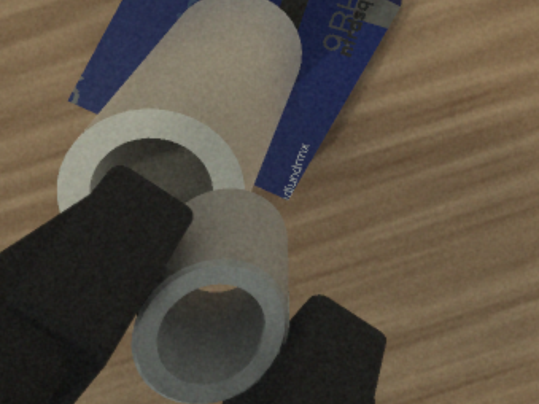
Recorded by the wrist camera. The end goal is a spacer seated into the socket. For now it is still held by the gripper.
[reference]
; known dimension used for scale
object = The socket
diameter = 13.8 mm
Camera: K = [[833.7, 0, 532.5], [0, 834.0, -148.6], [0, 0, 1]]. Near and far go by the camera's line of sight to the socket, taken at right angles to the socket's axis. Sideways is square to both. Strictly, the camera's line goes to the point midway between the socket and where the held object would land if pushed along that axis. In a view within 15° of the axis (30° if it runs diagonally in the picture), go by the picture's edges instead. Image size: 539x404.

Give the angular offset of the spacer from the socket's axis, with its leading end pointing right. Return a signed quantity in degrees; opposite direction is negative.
-7
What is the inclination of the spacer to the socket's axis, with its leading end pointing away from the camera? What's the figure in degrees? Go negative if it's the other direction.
11
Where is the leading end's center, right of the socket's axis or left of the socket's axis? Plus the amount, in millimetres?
Right, 9.7 mm
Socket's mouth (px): (151, 192)
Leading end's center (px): (222, 249)
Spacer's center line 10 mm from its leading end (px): (215, 303)
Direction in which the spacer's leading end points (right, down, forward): [-0.29, -0.05, 0.95]
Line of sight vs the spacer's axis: 27 deg
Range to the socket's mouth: 11.3 cm
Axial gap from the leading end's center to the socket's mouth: 9.3 mm
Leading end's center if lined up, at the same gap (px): (121, 243)
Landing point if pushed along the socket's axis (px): (243, 199)
